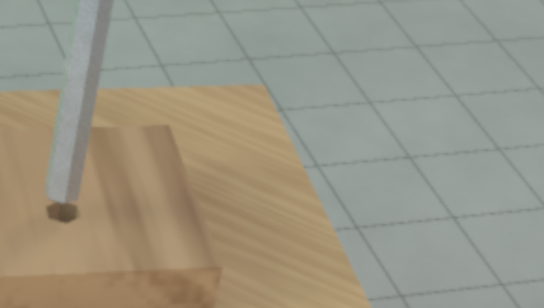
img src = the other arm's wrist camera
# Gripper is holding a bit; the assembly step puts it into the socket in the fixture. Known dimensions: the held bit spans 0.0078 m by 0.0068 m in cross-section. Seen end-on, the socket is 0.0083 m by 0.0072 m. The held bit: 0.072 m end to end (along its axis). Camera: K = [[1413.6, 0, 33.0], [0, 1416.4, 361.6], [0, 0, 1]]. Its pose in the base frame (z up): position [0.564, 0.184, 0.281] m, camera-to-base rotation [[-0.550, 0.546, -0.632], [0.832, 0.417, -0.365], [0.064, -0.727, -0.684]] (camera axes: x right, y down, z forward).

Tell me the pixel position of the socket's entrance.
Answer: (63, 211)

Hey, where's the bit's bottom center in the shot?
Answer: (60, 196)

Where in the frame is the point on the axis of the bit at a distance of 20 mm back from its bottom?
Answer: (75, 112)

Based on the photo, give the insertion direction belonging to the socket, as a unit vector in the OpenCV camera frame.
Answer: [-0.06, 0.73, 0.68]

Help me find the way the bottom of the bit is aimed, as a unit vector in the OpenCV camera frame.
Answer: [-0.14, 0.80, 0.58]

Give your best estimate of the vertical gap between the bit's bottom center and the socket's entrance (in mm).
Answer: 5

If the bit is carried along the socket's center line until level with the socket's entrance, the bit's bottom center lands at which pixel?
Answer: (59, 213)

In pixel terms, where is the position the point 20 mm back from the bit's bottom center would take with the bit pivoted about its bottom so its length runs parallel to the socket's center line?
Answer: (68, 118)

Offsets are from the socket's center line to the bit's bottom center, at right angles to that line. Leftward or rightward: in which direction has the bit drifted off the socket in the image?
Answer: Leftward

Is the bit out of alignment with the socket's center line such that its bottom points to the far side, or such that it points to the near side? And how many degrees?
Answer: 7.7 degrees to the near side

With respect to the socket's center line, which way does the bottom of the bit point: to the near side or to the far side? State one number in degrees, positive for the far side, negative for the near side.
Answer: -7.7

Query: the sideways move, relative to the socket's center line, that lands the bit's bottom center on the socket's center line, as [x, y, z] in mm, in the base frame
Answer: [-1.1, 0.4, 0.0]

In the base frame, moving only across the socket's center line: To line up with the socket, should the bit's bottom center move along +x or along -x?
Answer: -x

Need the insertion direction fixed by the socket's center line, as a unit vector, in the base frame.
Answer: [0.00, 0.00, -1.00]

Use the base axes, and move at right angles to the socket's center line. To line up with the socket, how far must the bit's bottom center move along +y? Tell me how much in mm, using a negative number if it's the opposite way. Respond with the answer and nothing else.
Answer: 0

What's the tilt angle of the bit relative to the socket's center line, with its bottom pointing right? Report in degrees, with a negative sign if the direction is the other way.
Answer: -3.7

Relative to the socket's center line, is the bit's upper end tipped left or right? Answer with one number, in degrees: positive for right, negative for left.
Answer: 3.7
